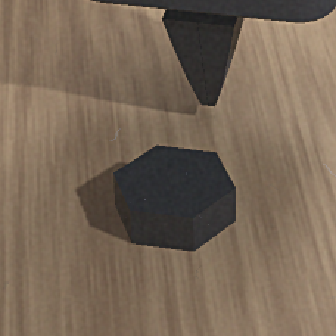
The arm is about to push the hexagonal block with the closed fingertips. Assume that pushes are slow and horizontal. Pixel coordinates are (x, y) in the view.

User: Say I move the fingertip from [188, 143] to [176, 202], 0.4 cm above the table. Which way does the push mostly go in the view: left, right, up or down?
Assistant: down

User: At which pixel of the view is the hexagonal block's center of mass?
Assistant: [174, 197]

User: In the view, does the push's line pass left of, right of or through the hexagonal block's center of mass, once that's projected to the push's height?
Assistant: Through it

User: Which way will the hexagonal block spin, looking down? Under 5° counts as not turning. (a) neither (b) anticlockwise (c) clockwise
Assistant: a
